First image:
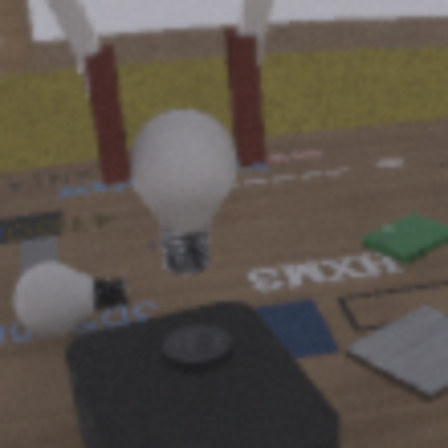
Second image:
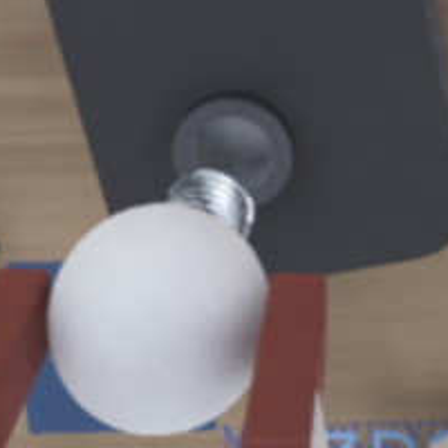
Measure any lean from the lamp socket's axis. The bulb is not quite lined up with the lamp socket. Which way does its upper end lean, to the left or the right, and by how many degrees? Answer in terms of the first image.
To the right, 3°

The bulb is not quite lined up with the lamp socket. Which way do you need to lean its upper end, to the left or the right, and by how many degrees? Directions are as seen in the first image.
To the left, 3°

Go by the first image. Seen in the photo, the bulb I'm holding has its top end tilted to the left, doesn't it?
No

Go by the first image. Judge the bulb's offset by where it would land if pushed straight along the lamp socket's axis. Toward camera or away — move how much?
3.8 mm away from the camera.

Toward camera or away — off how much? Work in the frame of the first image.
3.8 mm toward the camera.

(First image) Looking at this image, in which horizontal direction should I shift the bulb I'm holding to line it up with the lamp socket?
To the right.
